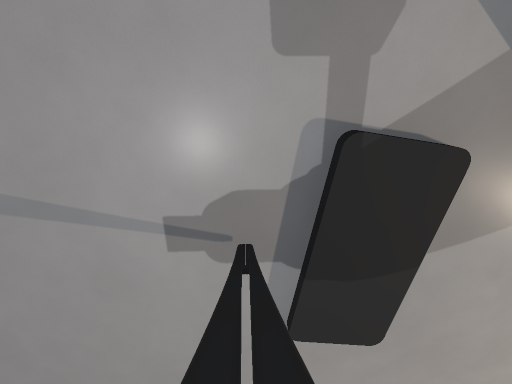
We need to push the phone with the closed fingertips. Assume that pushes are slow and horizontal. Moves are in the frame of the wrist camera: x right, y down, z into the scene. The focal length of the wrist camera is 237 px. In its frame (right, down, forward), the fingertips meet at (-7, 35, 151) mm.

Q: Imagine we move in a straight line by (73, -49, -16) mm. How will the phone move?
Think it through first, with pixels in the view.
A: The push goes from (245, 246) to (372, 167).
In the view, it goes mostly right.
The center of mass is at (363, 256).
The push's line passes above the center of mass.
Pushing right, above the center of mass, turns it clockwise.
Answer: It slides, and turns clockwise by about 15° (seen from above).
